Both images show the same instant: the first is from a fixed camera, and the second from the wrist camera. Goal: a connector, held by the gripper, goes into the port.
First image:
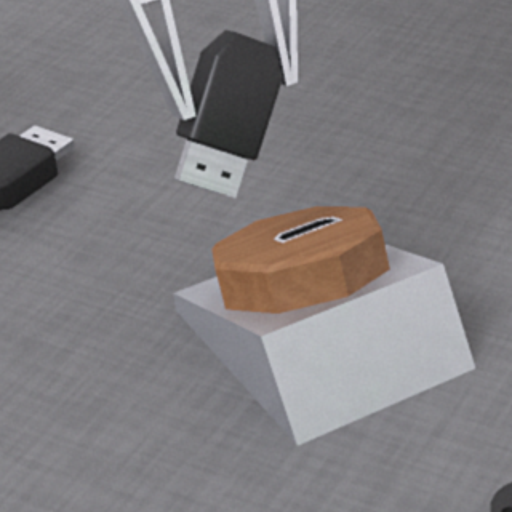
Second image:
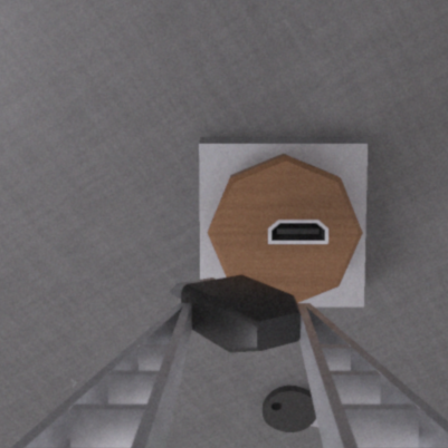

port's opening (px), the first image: (305, 228)
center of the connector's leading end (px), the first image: (203, 188)
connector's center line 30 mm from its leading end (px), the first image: (245, 54)
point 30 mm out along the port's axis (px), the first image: (277, 104)
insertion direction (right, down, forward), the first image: [0.21, 0.91, 0.36]
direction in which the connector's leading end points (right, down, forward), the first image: [-0.31, 0.95, 0.09]
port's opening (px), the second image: (298, 231)
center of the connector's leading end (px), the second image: (194, 289)
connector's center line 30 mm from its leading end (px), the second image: (269, 326)
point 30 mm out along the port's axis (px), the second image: (310, 256)
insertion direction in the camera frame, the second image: [0.00, -0.12, 0.99]
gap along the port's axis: 20.1 mm
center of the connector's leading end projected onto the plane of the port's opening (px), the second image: (200, 268)
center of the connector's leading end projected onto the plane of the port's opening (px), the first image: (224, 274)

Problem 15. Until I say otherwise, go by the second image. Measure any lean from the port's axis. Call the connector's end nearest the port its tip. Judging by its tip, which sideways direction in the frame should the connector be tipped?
Right

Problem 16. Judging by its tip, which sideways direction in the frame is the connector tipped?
Left

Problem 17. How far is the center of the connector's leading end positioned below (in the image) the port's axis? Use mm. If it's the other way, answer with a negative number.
+10.1

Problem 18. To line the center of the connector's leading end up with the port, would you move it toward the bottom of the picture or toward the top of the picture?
up

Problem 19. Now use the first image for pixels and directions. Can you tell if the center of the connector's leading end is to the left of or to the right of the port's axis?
left

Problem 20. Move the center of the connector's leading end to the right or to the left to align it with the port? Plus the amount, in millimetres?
right, 20.1 mm

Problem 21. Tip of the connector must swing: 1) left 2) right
2
